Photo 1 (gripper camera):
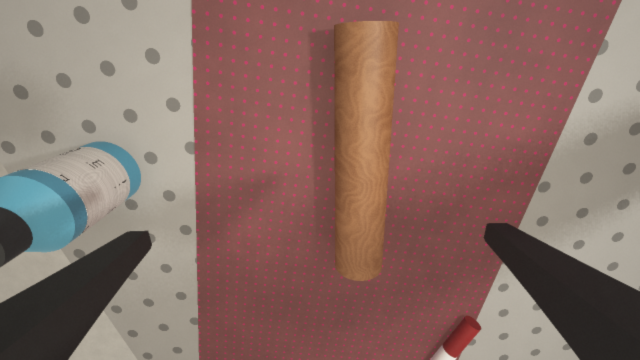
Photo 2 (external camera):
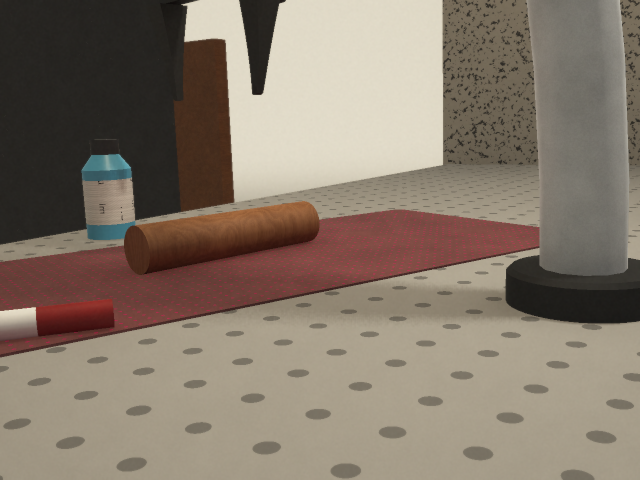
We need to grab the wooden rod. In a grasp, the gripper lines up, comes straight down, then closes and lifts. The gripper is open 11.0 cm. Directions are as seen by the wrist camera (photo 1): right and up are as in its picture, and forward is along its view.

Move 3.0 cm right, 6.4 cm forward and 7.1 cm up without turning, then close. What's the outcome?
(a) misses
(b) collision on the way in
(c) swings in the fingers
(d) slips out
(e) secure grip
a

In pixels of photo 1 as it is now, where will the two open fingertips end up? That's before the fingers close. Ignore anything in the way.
(272, 83) and (474, 79)
